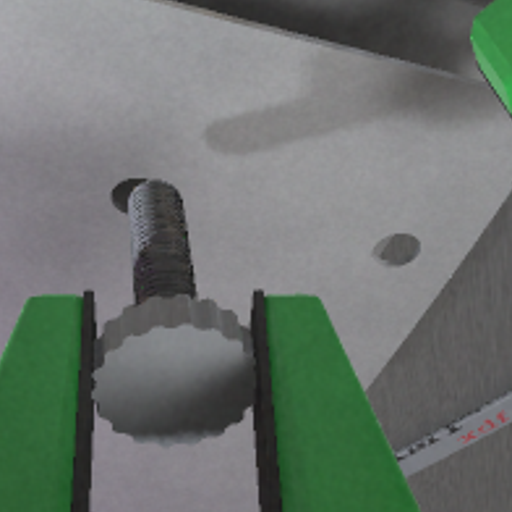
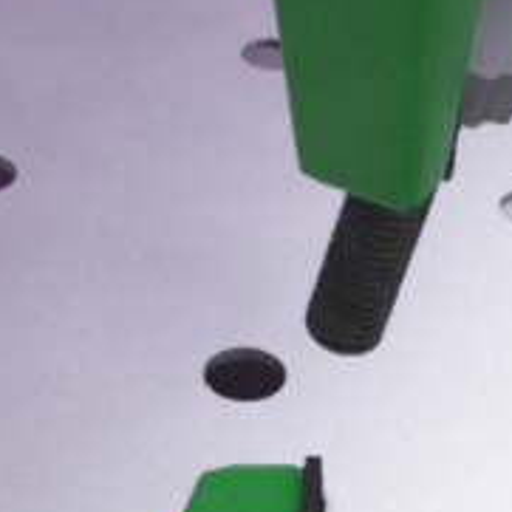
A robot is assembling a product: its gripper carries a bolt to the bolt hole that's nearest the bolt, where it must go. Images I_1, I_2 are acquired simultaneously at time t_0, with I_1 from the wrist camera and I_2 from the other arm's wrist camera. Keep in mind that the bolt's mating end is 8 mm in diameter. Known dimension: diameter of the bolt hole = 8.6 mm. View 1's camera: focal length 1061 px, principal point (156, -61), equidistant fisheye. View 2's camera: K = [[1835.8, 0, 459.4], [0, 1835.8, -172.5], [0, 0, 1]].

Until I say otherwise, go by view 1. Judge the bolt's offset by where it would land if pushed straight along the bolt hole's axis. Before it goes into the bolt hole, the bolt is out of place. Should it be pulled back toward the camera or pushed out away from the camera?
Pushed out
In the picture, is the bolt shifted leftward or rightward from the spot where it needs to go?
It's shifted rightward.
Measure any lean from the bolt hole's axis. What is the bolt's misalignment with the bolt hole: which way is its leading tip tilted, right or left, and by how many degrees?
Left, 3 degrees
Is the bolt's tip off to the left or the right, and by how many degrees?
The left, 3°
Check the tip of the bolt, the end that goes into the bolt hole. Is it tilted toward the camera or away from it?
Away from it
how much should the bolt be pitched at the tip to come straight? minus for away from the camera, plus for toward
+12°
